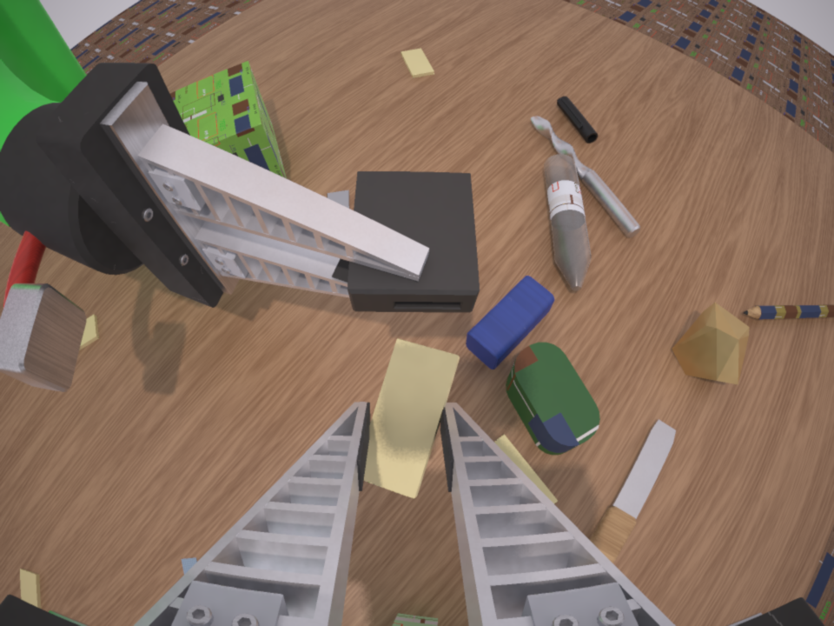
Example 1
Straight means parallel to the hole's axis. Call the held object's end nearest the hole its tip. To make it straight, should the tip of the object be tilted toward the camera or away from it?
The tip should be tilted 11° away from the camera.
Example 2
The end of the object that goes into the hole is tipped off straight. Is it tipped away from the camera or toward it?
toward
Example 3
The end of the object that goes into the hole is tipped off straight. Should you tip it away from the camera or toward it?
away
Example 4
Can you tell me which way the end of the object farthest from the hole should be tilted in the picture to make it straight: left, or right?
Right
